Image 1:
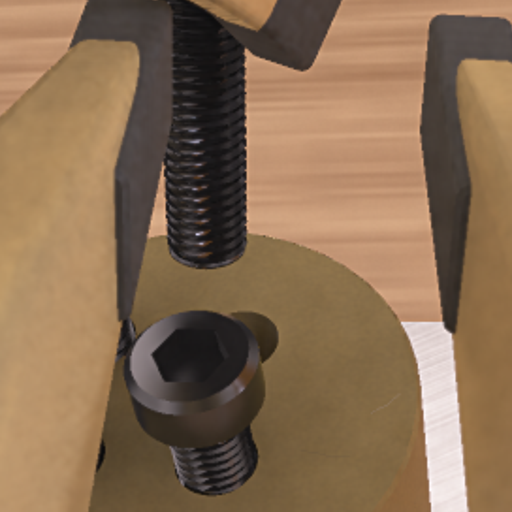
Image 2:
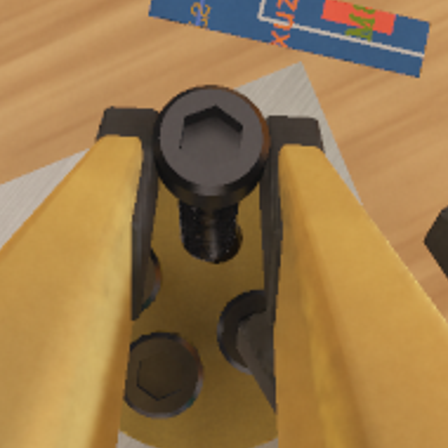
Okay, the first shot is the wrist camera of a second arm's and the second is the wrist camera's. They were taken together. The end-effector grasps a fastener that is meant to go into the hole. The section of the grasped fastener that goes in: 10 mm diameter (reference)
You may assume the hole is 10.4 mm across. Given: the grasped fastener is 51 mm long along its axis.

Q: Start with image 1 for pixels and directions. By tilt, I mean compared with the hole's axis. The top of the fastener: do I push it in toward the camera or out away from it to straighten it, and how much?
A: In toward the camera, 9 degrees

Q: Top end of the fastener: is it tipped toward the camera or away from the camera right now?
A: away

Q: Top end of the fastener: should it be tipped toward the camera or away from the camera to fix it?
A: toward

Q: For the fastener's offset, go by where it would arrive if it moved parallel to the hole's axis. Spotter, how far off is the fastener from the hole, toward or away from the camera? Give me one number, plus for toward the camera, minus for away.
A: -1.0 mm

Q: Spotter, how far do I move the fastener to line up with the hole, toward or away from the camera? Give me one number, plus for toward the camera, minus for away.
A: +1.0 mm

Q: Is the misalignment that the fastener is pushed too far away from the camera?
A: Yes

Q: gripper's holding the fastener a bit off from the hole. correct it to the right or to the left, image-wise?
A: to the right

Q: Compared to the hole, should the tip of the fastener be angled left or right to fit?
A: Right.
